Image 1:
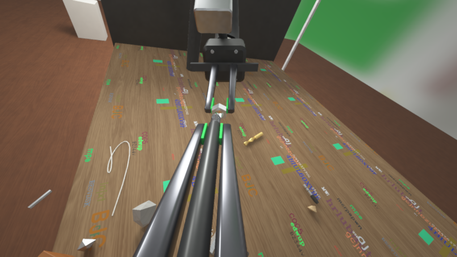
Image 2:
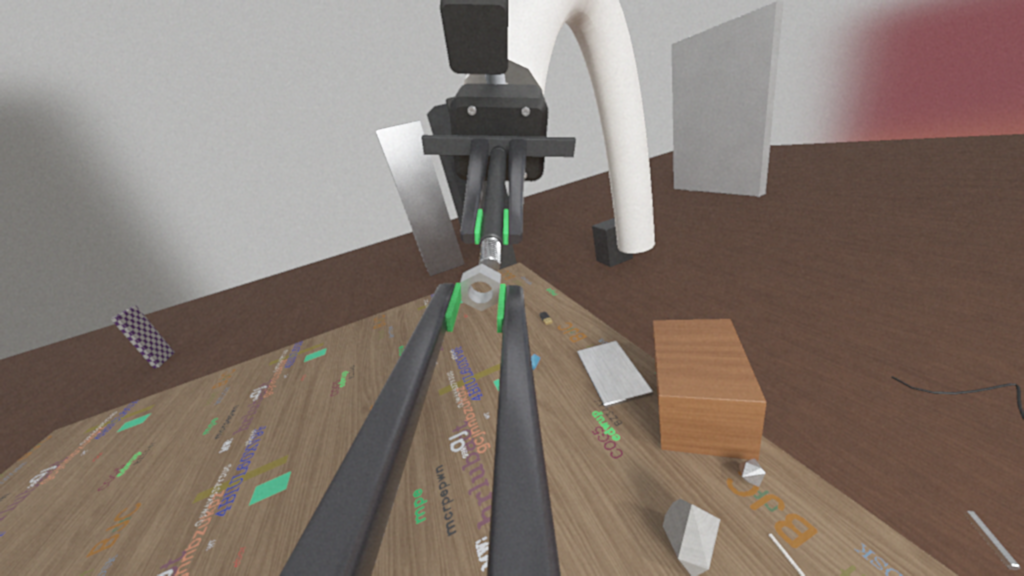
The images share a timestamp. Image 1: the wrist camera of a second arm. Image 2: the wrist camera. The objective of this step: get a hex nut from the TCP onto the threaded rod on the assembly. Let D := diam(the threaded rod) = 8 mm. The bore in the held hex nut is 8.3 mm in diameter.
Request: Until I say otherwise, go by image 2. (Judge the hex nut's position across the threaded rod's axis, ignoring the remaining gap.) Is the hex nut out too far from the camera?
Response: Yes
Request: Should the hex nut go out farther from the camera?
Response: No
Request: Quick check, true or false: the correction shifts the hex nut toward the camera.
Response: True
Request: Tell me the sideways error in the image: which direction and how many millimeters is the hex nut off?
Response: Left, 2 mm
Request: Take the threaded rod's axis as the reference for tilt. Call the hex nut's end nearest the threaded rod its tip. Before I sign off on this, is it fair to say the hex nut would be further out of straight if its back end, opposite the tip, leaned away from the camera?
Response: No
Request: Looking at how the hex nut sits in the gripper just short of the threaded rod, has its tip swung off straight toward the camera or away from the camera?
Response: Its tip has swung 11° away from the camera.
